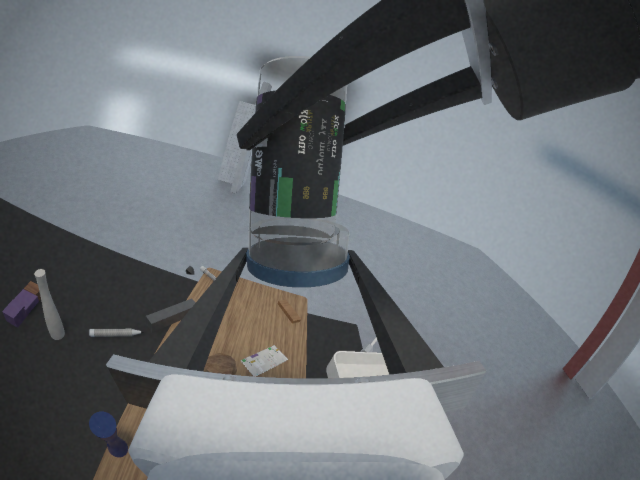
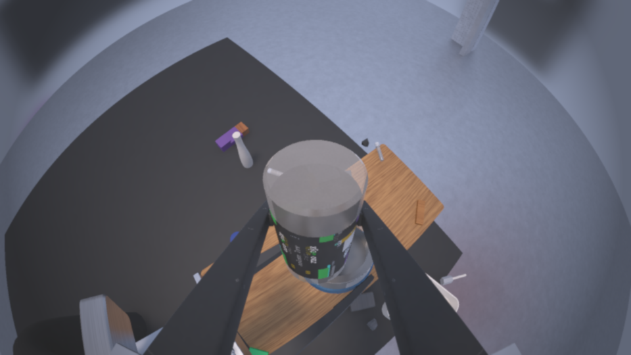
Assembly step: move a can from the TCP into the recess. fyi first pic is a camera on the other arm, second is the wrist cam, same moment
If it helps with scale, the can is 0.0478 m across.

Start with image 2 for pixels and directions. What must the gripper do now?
Tilt the can's rear end 2 deg to the left, pivoting on its leading end. Shift the can 16.7 mm to the right and 8.8 mm further from the camera. Then push it straight in.
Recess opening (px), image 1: [299, 227]
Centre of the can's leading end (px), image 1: [291, 234]
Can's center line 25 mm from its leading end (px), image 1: [294, 189]
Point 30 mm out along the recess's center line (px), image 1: [301, 179]
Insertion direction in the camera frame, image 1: [-0.05, 0.96, 0.29]
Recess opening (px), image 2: [336, 245]
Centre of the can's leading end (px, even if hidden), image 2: [315, 255]
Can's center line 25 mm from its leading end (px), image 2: [315, 240]
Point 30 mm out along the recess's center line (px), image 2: [338, 226]
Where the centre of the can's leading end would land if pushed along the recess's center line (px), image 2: [315, 255]
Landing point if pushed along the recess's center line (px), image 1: [291, 235]
